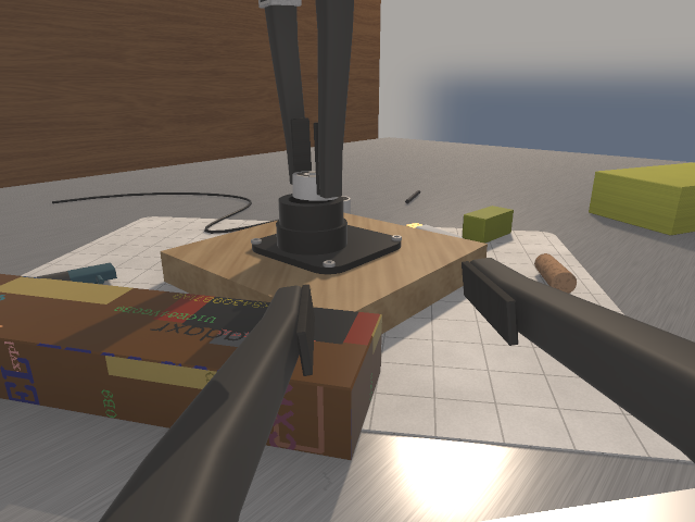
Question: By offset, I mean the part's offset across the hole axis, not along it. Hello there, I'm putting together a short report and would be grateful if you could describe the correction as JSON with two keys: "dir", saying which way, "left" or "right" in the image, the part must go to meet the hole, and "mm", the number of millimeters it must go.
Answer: {"dir": "left", "mm": 2.5}
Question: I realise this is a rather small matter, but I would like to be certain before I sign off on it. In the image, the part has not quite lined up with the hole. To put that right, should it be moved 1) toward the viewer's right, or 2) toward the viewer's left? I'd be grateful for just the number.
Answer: 2
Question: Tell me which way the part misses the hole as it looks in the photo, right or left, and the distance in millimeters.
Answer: Right, 2.5 millimeters
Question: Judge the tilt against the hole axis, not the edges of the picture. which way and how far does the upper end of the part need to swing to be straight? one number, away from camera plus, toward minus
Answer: -2°
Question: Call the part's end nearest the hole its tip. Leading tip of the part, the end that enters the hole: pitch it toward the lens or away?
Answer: Away
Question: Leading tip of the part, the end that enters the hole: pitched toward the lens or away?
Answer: Toward the lens
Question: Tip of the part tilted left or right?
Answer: Left
